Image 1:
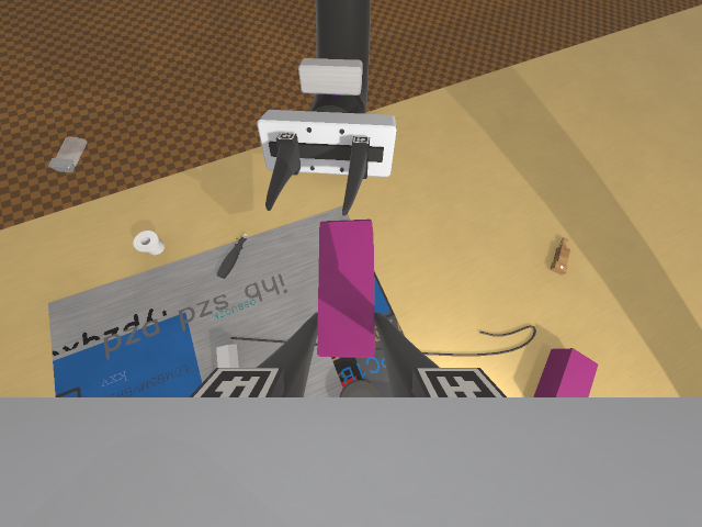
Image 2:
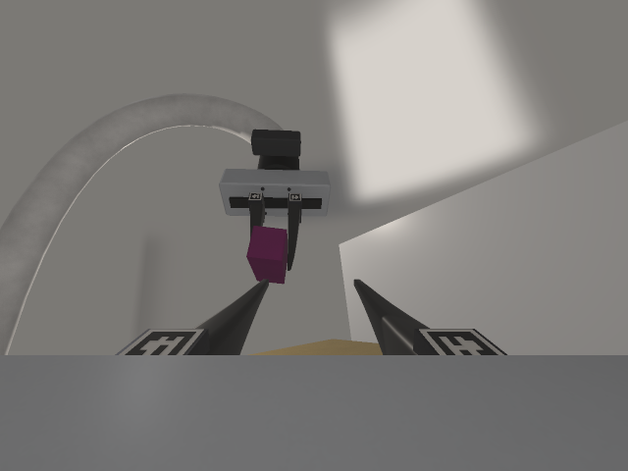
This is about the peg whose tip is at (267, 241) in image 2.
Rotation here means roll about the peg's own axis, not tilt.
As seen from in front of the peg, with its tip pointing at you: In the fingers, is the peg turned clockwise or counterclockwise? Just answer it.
Clockwise
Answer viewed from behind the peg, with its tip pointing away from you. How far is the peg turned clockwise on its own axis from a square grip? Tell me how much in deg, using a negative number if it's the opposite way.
-7
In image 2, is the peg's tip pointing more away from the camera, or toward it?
Toward
